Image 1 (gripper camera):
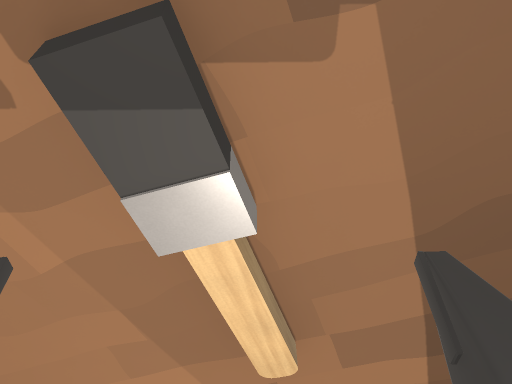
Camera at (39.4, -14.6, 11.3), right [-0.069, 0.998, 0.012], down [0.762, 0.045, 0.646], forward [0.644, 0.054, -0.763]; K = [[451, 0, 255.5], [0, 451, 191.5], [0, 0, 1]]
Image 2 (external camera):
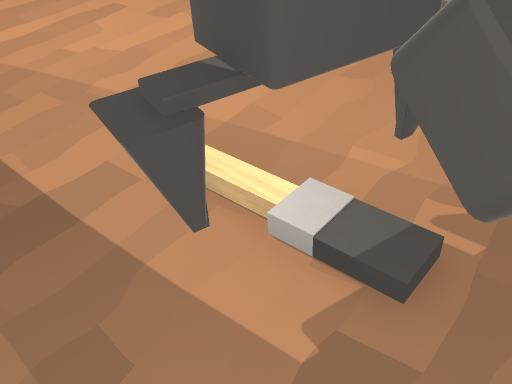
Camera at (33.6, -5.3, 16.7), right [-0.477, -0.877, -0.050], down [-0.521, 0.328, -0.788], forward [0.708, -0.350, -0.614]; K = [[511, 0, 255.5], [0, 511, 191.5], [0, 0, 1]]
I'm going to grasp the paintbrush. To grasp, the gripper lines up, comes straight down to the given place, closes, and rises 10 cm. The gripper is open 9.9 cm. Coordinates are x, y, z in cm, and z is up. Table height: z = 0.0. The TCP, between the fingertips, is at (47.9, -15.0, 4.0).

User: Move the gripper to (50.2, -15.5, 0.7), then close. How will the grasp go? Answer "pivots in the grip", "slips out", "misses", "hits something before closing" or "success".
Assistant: success
